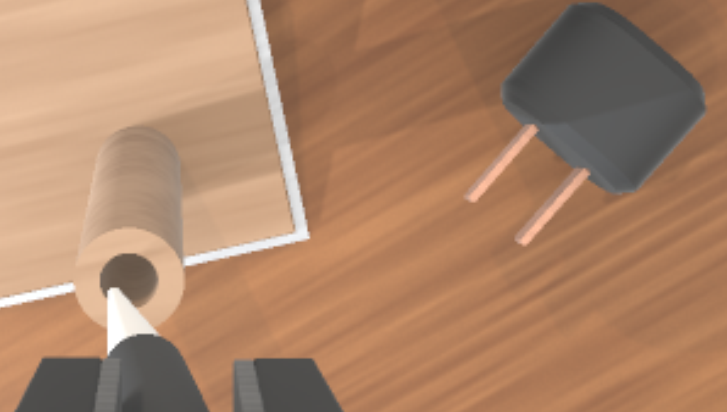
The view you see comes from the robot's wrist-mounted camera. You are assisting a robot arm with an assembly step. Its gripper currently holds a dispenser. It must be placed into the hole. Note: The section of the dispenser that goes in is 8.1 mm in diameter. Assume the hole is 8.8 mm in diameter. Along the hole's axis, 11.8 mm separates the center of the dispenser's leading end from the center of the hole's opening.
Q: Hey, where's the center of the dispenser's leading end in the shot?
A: (114, 292)
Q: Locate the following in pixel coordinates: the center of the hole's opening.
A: (129, 281)
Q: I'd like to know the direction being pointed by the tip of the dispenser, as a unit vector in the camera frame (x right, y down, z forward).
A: [-0.09, -0.21, 0.97]
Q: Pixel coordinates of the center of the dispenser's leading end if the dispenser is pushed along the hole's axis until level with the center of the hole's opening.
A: (117, 266)
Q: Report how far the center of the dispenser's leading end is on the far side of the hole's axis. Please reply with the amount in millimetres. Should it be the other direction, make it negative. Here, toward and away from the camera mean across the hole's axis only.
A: -2.1
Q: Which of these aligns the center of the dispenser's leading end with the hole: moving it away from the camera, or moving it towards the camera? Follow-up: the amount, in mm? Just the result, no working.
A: 2.1 mm away
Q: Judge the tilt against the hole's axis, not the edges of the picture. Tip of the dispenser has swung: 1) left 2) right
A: 1
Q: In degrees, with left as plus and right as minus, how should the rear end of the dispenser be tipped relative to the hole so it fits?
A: +5°
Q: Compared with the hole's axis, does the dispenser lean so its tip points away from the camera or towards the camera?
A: Away
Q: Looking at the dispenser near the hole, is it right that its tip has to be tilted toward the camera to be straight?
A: Yes
